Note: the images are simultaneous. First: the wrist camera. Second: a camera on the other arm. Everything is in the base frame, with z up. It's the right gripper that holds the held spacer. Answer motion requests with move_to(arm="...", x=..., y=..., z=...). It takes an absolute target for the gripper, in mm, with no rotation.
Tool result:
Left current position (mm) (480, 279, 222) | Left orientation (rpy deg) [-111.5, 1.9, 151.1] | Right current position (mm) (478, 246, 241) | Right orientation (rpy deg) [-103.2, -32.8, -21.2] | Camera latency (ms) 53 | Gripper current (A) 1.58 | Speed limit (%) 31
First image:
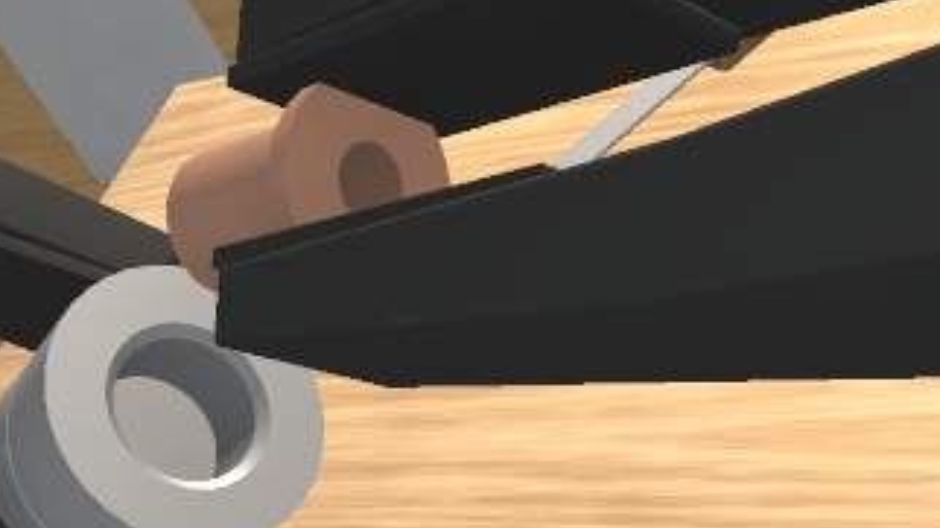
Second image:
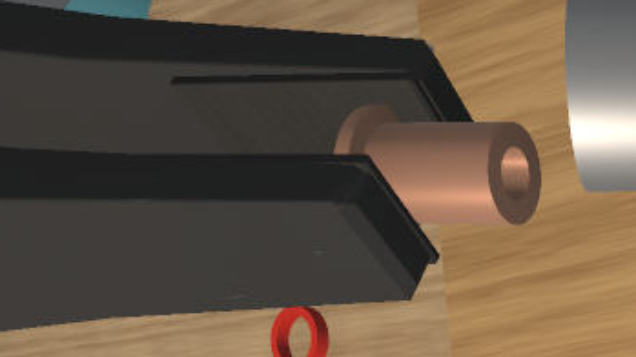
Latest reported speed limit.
31%
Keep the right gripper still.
move_to(arm="right", x=478, y=246, z=241)
